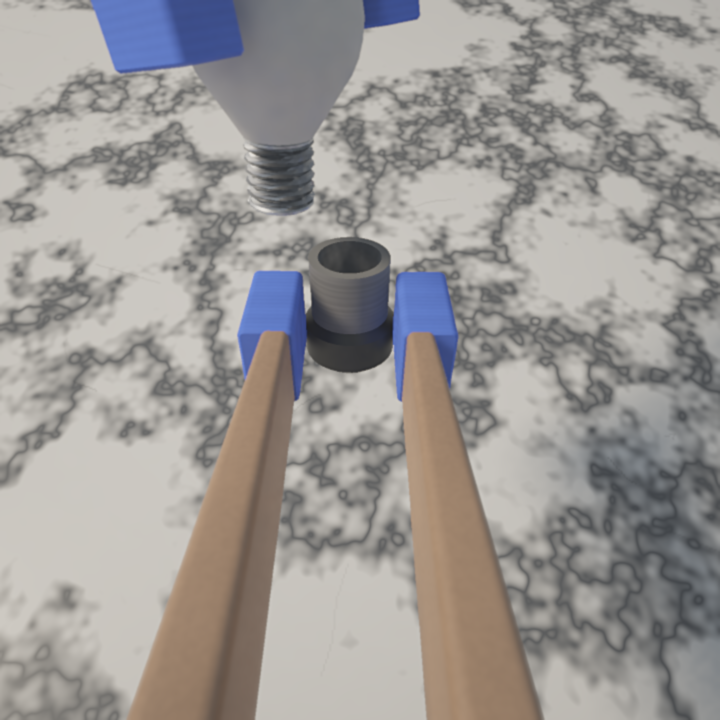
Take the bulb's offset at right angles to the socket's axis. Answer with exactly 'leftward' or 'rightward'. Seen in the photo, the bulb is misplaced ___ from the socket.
leftward

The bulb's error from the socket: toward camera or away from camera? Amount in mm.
Toward camera, 1.3 mm.

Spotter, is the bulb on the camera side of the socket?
Yes

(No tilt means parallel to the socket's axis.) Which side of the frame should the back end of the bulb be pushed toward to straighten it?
Left
